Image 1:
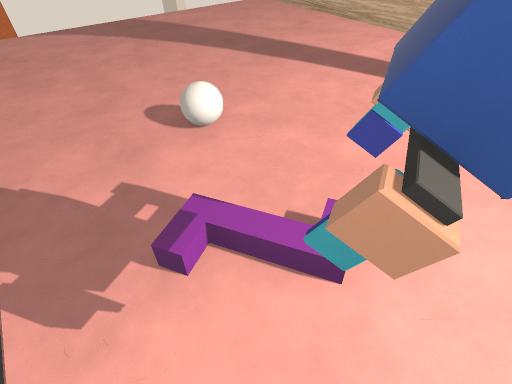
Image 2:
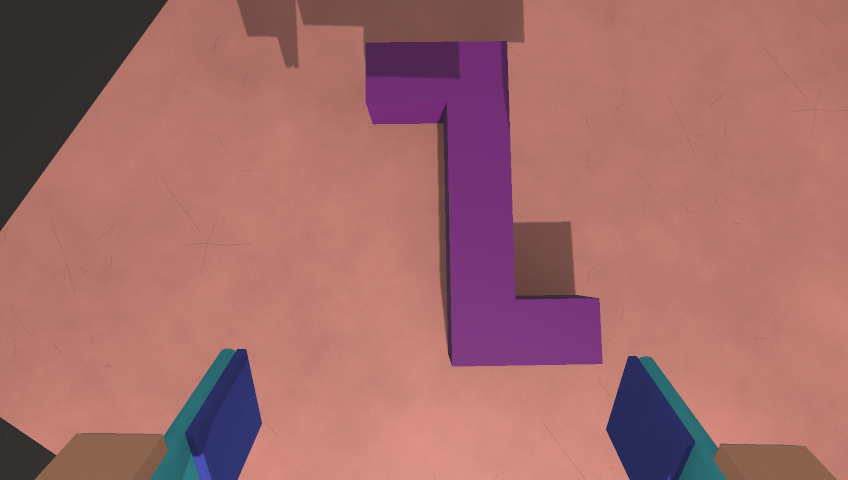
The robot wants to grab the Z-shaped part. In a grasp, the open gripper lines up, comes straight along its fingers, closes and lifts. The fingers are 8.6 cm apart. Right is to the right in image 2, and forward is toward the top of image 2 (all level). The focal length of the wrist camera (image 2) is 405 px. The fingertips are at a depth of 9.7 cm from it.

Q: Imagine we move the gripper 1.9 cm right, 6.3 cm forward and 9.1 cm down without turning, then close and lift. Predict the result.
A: It's held firmly, and lifts cleanly.

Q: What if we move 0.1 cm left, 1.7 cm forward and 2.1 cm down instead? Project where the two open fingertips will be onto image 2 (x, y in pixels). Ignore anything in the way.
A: (283, 307) and (576, 312)

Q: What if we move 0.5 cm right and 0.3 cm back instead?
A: (274, 402) and (635, 408)

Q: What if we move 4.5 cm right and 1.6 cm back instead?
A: (444, 457) and (807, 463)

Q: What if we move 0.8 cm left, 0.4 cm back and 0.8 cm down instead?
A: (234, 393) and (568, 399)

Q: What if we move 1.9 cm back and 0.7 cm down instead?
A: (263, 456) and (605, 462)

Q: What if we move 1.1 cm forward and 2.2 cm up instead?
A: (208, 362) and (670, 370)

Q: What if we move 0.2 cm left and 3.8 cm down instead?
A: (295, 354) and (554, 359)
